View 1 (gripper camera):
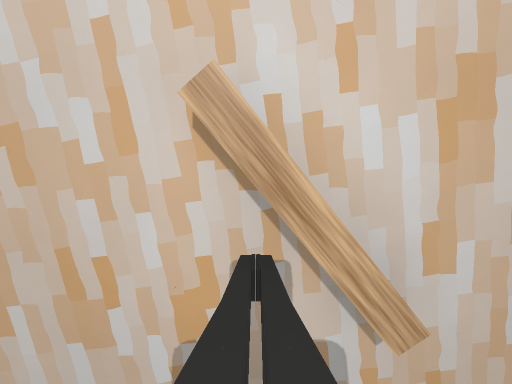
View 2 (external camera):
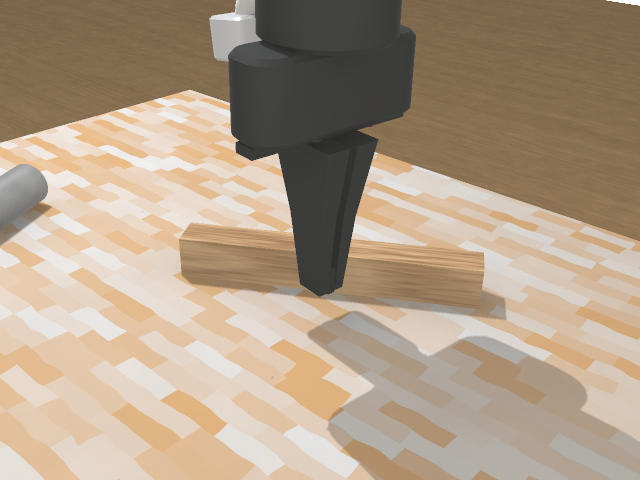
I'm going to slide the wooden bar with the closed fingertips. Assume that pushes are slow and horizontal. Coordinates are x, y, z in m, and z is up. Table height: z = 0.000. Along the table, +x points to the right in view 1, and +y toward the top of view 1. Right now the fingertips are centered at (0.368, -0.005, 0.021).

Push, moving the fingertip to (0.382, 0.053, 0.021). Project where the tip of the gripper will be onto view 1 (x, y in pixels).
(282, 162)

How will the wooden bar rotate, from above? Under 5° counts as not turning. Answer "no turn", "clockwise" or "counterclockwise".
clockwise

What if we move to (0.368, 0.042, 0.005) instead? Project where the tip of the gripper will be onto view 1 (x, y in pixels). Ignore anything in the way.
(255, 179)

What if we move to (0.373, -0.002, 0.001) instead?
(264, 248)

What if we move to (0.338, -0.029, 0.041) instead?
(193, 337)

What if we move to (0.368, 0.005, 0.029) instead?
(255, 258)

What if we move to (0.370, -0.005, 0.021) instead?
(258, 268)
